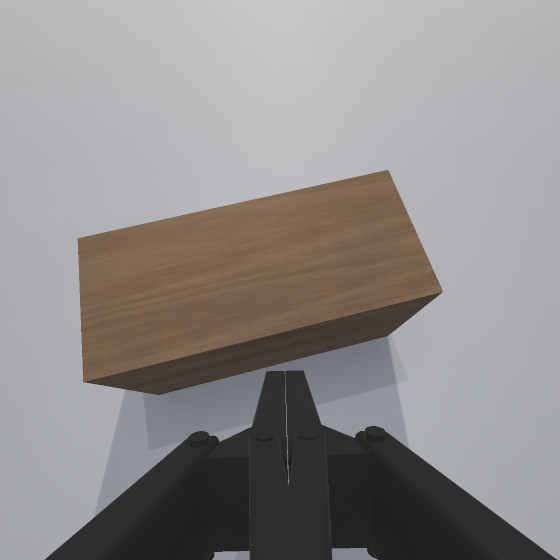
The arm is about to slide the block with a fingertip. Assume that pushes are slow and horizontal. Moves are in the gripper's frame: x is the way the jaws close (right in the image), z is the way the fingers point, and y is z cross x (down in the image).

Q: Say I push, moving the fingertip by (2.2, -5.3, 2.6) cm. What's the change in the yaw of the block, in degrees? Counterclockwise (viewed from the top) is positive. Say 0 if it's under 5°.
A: 30

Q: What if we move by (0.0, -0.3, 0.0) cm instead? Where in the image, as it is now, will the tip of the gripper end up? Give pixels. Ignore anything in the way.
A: (285, 390)

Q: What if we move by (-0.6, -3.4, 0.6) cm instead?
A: (267, 309)
